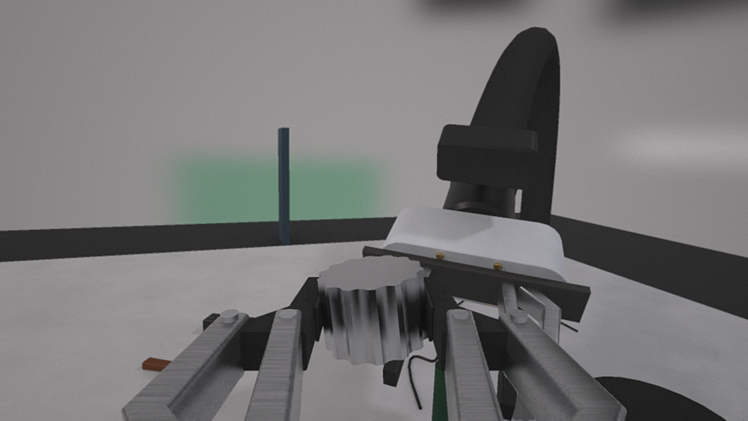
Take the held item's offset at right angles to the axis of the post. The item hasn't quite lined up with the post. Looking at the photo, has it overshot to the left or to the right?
It has overshot to the left.

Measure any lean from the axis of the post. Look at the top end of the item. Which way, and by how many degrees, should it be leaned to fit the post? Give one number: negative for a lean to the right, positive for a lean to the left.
-7.6°

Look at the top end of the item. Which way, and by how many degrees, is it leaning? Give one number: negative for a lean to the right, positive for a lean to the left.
+7.6°

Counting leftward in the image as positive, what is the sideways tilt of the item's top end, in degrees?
7.6°
